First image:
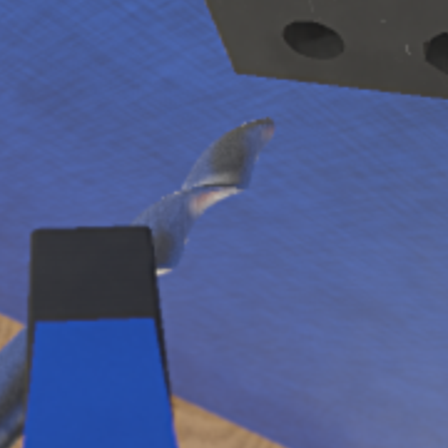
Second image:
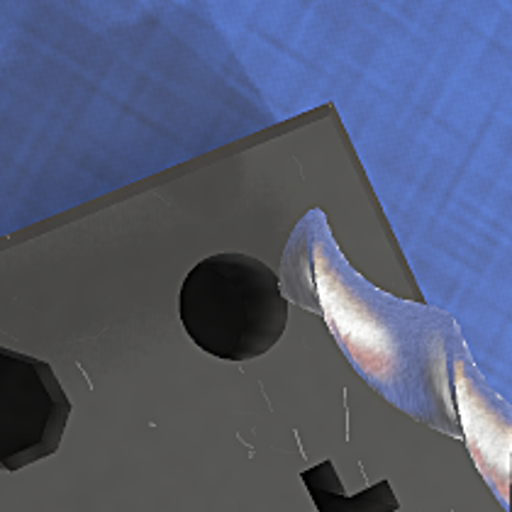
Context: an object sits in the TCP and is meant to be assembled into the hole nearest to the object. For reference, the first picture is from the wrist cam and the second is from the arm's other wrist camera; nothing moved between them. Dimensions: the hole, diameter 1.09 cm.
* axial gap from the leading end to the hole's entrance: 18.1 mm
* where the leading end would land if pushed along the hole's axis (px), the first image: (289,46)
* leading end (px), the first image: (257,136)
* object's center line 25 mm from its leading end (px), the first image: (187,209)

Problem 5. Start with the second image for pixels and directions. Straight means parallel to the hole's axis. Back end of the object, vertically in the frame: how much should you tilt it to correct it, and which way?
27°, up
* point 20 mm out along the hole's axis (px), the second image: (271,298)
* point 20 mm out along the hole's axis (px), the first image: (278,143)
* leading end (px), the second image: (303,255)
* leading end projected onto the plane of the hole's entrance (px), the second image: (266,266)

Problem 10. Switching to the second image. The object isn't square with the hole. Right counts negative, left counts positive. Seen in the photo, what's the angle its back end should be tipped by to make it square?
17°

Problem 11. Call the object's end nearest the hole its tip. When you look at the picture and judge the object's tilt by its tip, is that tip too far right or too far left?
The tip is too far left.
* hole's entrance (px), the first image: (313,40)

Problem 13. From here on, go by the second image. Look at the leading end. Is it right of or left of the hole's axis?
right

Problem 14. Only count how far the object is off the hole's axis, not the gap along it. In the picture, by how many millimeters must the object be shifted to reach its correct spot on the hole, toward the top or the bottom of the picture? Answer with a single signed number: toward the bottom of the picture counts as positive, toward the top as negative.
+4.2 mm

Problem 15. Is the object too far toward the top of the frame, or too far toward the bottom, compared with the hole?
Too far toward the top
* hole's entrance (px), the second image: (234,306)
